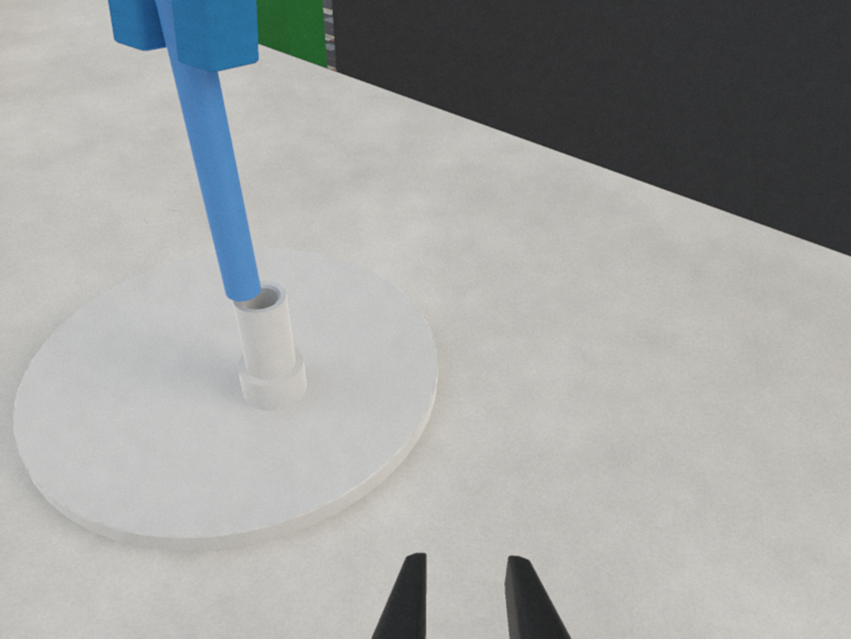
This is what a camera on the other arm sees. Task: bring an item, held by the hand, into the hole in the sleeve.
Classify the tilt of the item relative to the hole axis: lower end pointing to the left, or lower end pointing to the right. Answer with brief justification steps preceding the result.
Lower end at (243, 292)
30 mm back along its center line: (217, 171)
If it were straight, that would be at (221, 172)
The difference has a component of 4.2 px to the left
At about 5.15 px/mm, that's 4.2 / 5.15 = 0.8 mm
Its rear end leans asin(0.8 / 30) = 2° that way, so its lower end points to the right
=> Right
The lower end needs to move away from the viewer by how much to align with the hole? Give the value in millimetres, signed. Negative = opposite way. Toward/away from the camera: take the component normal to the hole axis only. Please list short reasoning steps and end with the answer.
Lower end at (243, 292), hole at (259, 296)
Gap along the axis ≈ 2.6 mm
Pushed straight in, it lands at (245, 301)
Its miss has a component of 2.8 px toward the viewer
Scale that way ≈ 2.61 px/mm
Offset = 2.8 / 2.61 = 1.1 mm
=> +1.1
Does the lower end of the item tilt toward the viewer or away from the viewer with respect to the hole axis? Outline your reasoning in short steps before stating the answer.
If it were straight, the item would be seen about 54° from end-on
It's seen about 56° from end-on
Its rear end leans 56 - 54 = 2° away from the viewer, so its lower end points toward the viewer
=> Toward
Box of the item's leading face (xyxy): [228, 283, 259, 301]
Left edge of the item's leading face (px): (228, 295)
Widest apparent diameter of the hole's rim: 37 px
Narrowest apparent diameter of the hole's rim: 21 px
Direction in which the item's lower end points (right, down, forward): [0.02, 0.79, 0.61]
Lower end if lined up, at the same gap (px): (258, 287)
